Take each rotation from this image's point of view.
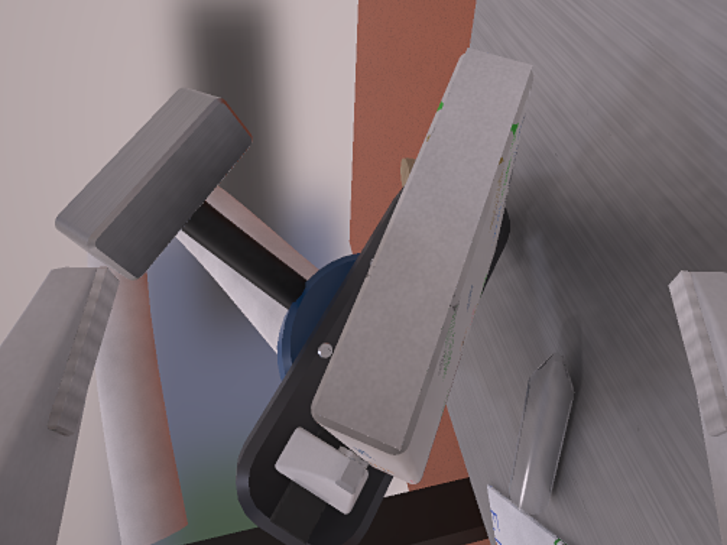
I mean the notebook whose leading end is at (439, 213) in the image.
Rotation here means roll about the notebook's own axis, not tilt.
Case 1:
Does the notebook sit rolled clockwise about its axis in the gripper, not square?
No
